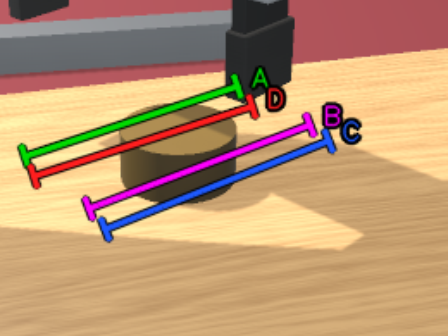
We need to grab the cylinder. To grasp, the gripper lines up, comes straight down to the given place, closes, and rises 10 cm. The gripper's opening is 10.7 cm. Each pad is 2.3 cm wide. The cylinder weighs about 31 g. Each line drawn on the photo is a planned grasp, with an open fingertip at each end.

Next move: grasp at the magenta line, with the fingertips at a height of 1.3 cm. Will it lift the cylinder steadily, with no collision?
Yes
